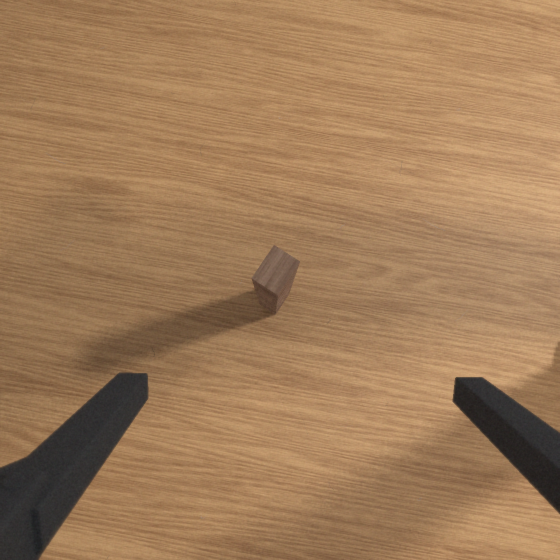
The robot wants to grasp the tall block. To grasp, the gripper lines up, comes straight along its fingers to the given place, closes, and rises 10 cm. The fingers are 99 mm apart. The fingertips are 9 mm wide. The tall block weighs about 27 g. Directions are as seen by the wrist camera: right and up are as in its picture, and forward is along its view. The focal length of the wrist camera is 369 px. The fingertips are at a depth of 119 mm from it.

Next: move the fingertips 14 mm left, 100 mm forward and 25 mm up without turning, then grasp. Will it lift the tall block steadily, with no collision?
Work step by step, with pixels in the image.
Open fingertips: (184, 294) and (351, 297)
Their height above the table: 101 mm
Way in: clear.
The fingers overlap it by 20 mm from their tips.
They only catch its edge, so the first finger pushes it aside.
Answer: No

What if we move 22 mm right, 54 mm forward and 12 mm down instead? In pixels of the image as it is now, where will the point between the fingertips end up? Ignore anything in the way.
(340, 380)

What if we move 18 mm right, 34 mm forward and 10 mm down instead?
(340, 387)
